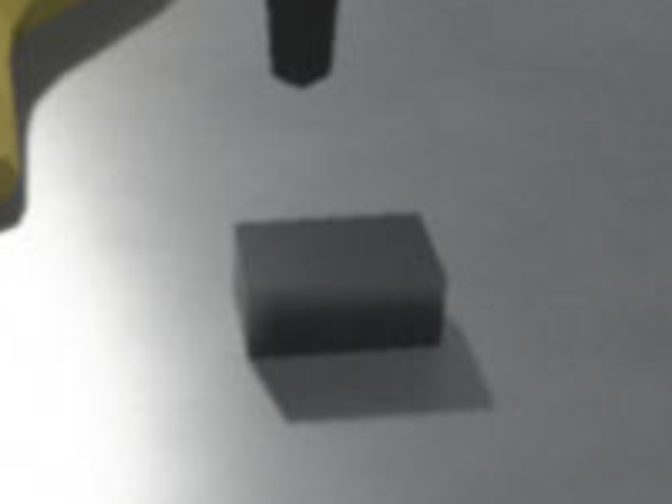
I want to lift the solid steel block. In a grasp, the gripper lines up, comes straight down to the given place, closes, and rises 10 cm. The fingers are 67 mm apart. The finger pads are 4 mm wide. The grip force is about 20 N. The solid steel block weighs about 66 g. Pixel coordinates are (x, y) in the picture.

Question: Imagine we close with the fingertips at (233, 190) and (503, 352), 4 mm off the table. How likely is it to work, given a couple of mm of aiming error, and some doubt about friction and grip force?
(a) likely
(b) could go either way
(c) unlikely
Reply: b
